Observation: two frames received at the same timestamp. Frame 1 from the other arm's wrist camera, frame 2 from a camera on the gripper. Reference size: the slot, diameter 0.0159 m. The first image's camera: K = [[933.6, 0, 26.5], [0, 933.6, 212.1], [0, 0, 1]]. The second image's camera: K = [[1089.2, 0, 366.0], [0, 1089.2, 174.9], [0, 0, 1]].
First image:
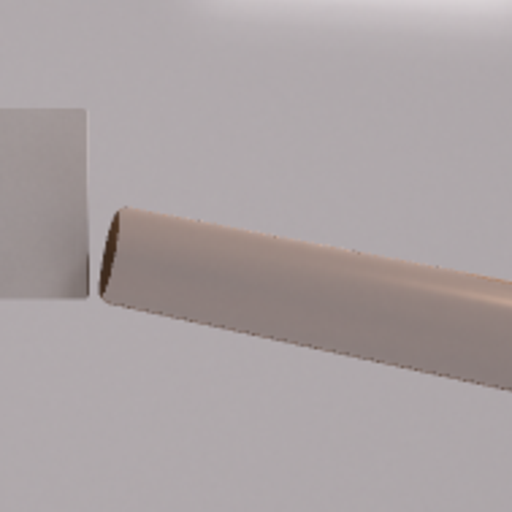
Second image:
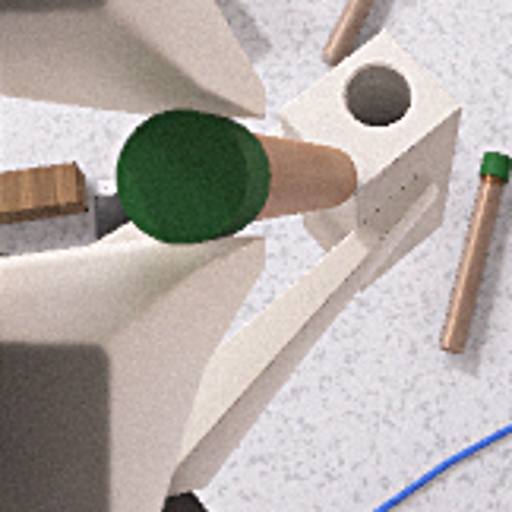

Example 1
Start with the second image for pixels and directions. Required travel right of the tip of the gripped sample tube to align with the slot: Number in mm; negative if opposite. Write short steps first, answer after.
Tip at (326, 177), slot at (378, 94)
Gap along the axis ≈ 2.5 mm
Pushed straight in, it lands at (327, 180)
Its miss has a component of 56.6 px left
Scale that way ≈ 4.28 px/mm
Offset = 56.6 / 4.28 = 13.2 mm
Final answer: 13.2
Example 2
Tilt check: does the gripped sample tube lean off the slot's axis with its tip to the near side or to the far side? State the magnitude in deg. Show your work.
Tip at (326, 177)
50 mm back along its center line: (282, 177)
If it were straight, that would be at (314, 83)
The difference has a component of 83.9 px to the near side
At about 5.01 px/mm, that's 83.9 / 5.01 = 16.7 mm
Its back end leans asin(16.7 / 50) = 20° that way, so its tip points to the far side
Final answer: Far side, 20°
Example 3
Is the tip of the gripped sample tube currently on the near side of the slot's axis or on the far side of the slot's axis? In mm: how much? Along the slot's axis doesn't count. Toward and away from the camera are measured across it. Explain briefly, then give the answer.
The second image: tip at (326, 177), slot at (378, 94)
The first image: tip at (109, 253), slot at (70, 195)
Let g be the gap along the axis, d the offset away from the second image's camera, and s the offset to the right in the second image
s ≈ -13.2 mm
In the second image it looks -18.6 mm out along the axis: 0.42 g + 0.91 d + 0.06 s = -18.6
In the first image it looks 5.7 mm out along the axis: 0.99 g - 0.08 d - 0.11 s = 5.7
Solving: g = 2.6 mm, d = -20.8 mm
Final answer: Near side, 20.8 mm
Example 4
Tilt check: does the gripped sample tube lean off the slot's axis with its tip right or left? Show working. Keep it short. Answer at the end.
Tip at (326, 177)
50 mm back along its center line: (282, 177)
If it were straight, that would be at (314, 83)
The difference has a component of 36.7 px left
At about 5.44 px/mm, that's 36.7 / 5.44 = 6.7 mm
Its back end leans asin(6.7 / 50) = 8° that way, so its tip points right
Final answer: Right
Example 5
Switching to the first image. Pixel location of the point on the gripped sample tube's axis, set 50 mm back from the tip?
(476, 329)
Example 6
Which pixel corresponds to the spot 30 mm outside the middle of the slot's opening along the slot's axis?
(243, 195)
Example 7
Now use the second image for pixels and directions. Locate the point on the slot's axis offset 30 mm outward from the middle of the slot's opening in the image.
(378, 35)
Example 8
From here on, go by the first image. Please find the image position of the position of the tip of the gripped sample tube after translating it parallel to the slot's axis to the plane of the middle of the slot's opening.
(92, 253)
